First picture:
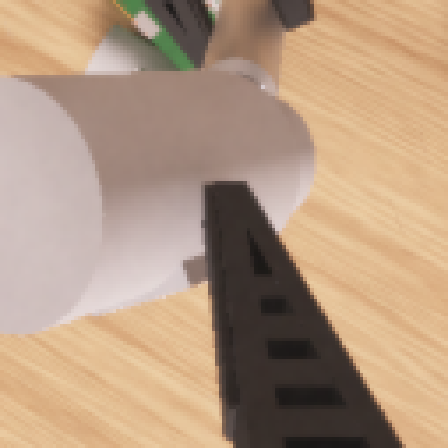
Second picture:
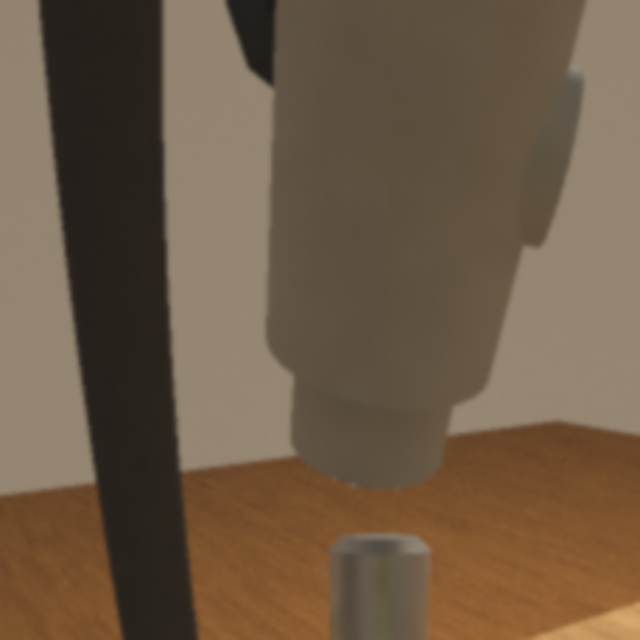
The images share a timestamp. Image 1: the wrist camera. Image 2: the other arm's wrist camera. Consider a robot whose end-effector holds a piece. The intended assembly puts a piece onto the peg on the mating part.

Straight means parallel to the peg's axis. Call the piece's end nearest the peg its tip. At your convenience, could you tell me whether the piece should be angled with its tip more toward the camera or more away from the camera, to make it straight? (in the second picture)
Toward
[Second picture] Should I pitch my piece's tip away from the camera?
No.
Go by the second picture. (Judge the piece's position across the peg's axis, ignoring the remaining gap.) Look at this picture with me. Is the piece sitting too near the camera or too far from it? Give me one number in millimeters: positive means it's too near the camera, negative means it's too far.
-6.3 mm
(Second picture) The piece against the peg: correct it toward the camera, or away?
toward the camera
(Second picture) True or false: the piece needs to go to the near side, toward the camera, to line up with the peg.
True
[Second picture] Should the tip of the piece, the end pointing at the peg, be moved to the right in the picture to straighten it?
Yes
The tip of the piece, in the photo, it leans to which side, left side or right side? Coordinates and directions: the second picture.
left
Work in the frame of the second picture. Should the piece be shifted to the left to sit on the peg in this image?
No
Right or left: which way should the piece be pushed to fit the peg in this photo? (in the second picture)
It should be pushed to the right.
